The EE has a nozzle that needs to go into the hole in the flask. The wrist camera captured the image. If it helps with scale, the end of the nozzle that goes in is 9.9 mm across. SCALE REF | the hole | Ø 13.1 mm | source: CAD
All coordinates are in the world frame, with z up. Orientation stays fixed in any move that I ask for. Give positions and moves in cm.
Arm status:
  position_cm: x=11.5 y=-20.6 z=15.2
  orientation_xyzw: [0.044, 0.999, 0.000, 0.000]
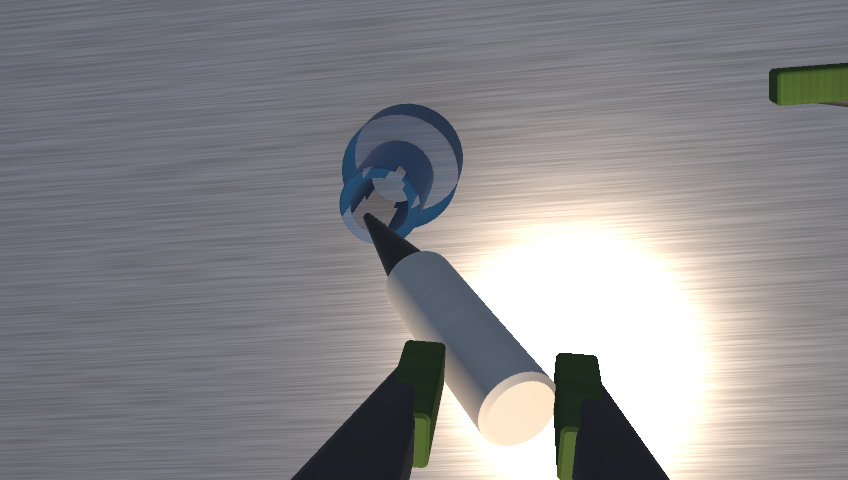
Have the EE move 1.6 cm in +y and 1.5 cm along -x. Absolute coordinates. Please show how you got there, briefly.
Now at x=11.5 y=-20.6 z=15.2
Move by x=-1.5 y=1.6 z=0.0
x: 11.5 - 1.5 = 10.0
y: -20.6 + 1.6 = -19.0
z: 15.2 + 0.0 = 15.2
Final answer: x=10.0 y=-19.0 z=15.2

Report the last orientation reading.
[0.044, 0.999, 0.000, 0.000]
